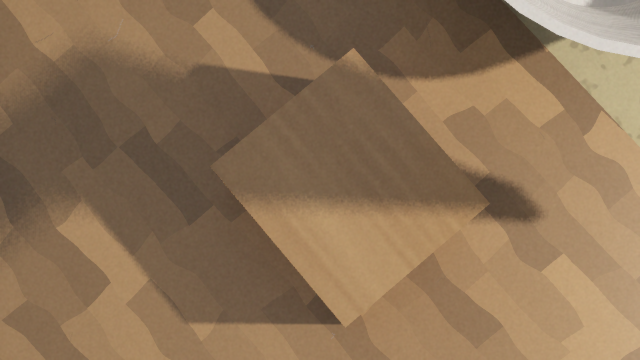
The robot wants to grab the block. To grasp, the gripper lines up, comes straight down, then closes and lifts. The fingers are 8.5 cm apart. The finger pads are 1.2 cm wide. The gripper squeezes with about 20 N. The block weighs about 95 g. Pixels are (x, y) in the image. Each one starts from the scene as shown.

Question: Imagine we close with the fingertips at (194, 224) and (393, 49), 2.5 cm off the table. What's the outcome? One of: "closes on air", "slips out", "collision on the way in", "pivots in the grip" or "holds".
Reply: holds

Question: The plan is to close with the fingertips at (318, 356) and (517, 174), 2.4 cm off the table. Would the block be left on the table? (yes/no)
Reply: no

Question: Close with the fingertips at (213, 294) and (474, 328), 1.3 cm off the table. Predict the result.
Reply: It slips out as the fingers close.

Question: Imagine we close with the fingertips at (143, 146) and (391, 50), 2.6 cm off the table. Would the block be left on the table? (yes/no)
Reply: yes

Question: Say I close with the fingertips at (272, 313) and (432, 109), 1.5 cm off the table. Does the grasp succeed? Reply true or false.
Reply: true

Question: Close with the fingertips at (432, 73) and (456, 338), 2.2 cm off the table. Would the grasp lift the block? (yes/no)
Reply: no
